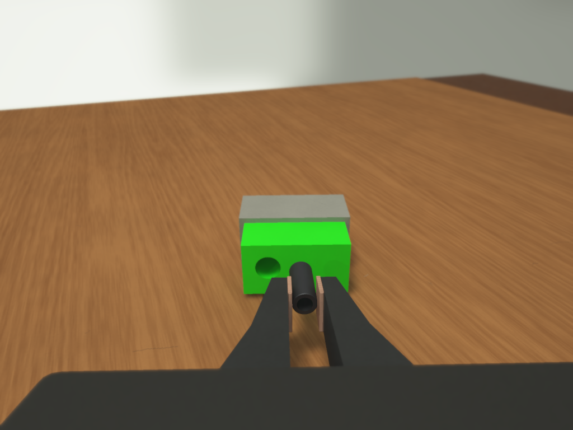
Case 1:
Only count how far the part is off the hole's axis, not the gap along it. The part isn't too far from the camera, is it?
No, it isn't.
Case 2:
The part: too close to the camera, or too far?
Too close
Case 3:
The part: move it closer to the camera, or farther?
Farther
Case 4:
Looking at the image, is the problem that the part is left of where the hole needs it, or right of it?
It's right of it.
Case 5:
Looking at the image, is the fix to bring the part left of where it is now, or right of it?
The fix is to bring it left.
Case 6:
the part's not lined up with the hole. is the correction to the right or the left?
to the left
